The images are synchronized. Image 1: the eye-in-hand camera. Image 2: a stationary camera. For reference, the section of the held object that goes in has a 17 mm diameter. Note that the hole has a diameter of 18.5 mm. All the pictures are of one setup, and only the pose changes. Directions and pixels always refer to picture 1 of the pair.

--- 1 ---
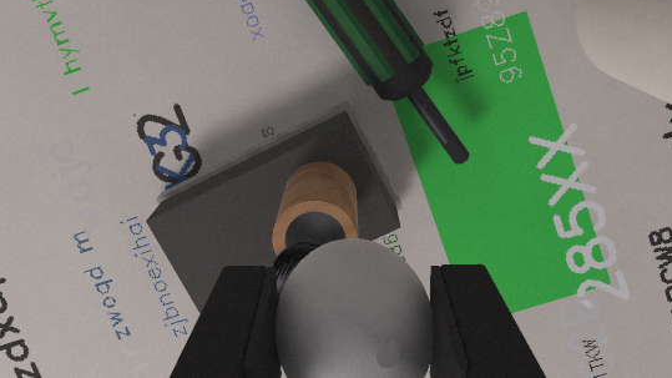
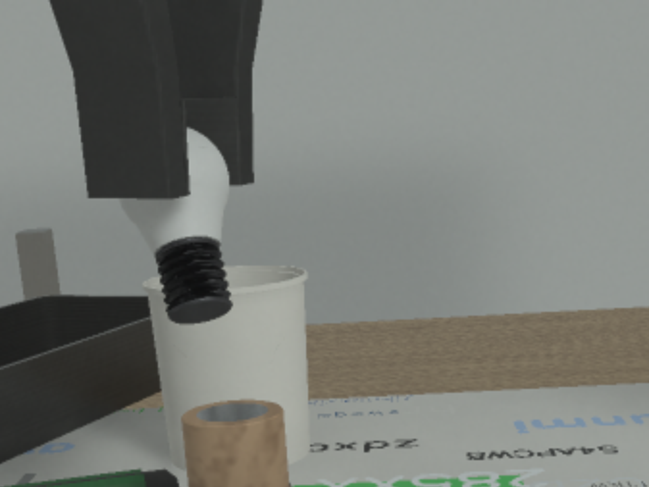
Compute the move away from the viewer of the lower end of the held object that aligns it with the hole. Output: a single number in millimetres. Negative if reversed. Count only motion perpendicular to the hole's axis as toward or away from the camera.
5.0

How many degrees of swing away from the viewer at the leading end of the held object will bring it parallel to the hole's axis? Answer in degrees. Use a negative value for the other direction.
-23

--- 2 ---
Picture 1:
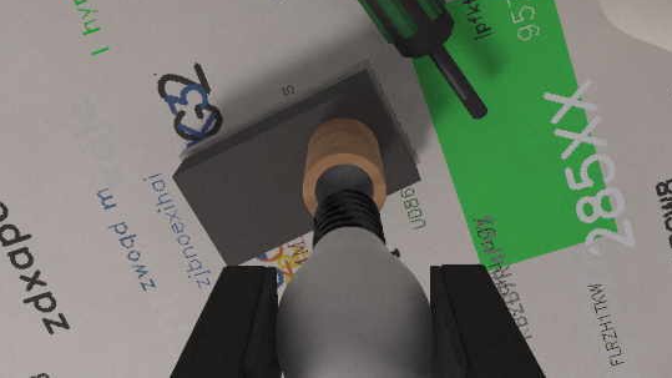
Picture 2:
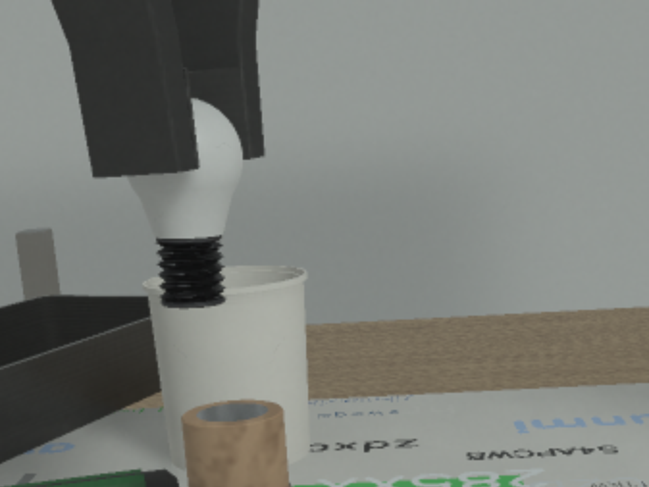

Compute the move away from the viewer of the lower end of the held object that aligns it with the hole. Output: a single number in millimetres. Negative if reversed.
8.3

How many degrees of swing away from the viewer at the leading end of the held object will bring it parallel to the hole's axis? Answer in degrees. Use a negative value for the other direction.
1
